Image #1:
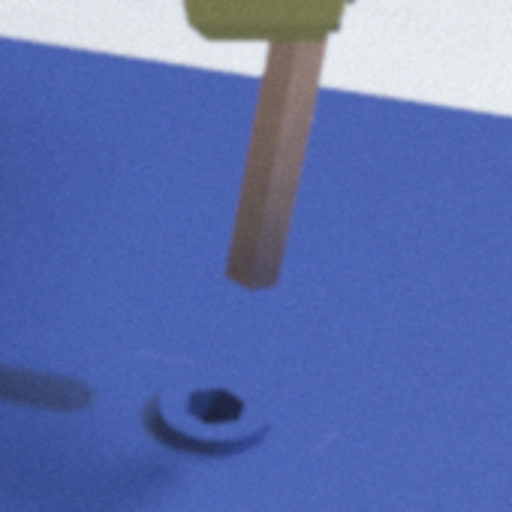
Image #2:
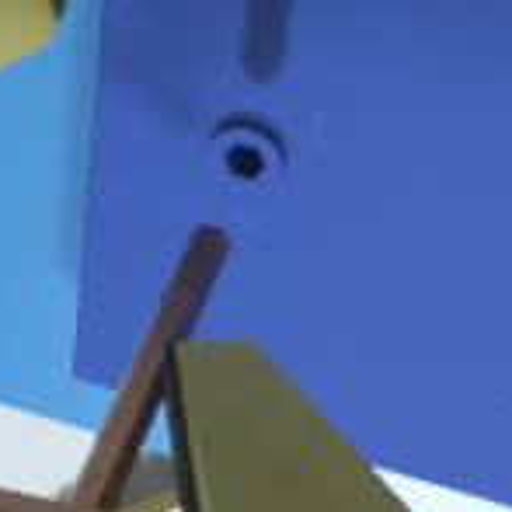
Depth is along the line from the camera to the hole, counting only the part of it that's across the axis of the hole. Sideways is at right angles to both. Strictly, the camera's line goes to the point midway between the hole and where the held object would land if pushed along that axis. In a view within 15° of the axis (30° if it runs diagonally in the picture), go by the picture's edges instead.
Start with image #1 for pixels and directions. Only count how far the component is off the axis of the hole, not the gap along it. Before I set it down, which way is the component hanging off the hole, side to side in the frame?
Right
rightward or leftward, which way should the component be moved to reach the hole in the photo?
leftward
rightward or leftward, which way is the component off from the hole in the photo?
rightward
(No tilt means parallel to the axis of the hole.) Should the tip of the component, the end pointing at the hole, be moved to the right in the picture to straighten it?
Yes
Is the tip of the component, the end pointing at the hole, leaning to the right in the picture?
No
